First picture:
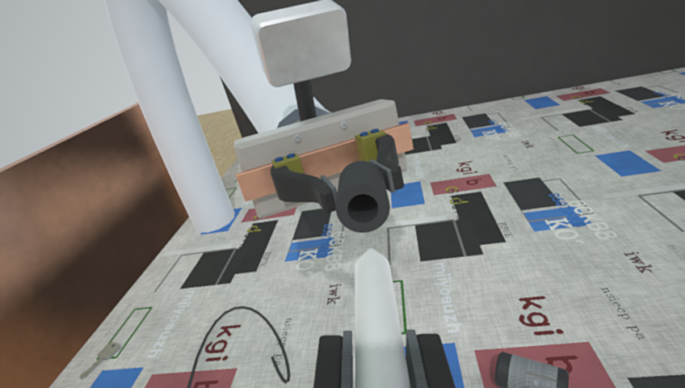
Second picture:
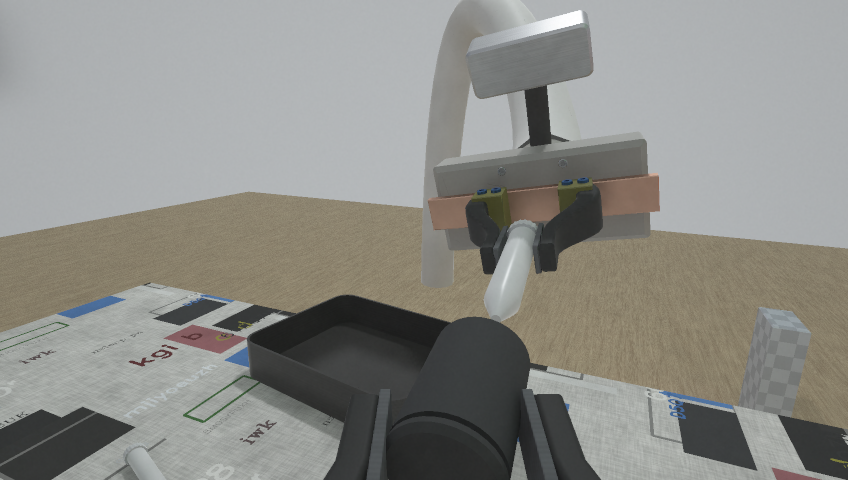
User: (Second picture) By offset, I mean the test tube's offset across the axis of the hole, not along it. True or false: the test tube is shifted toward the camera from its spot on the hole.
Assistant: False
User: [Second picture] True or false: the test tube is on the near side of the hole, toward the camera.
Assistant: False
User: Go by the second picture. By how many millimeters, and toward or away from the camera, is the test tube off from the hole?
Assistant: 6.5 mm away from the camera.
